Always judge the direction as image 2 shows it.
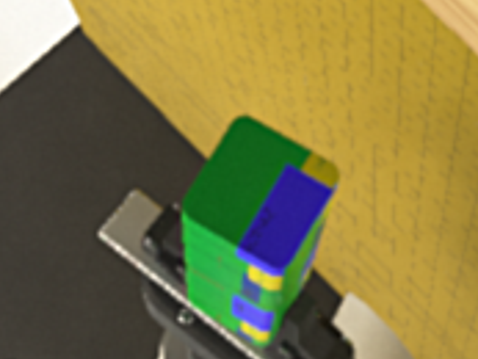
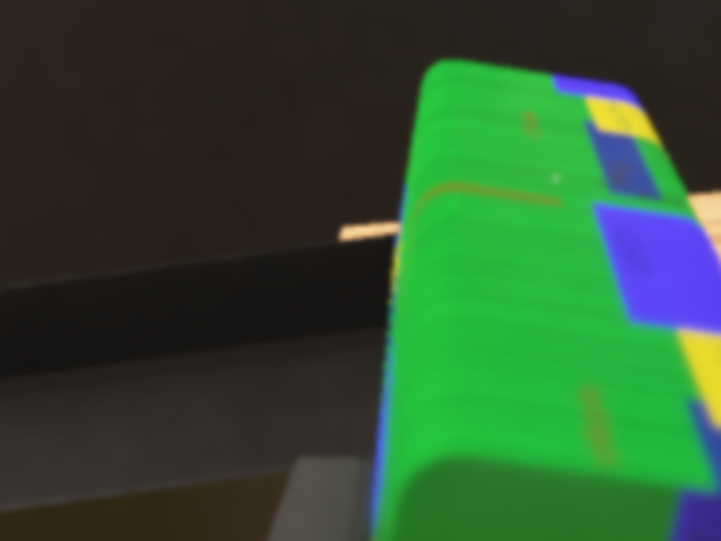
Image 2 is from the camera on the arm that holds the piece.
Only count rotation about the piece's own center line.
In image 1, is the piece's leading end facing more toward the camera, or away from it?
toward
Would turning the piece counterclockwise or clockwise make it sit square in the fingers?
counterclockwise
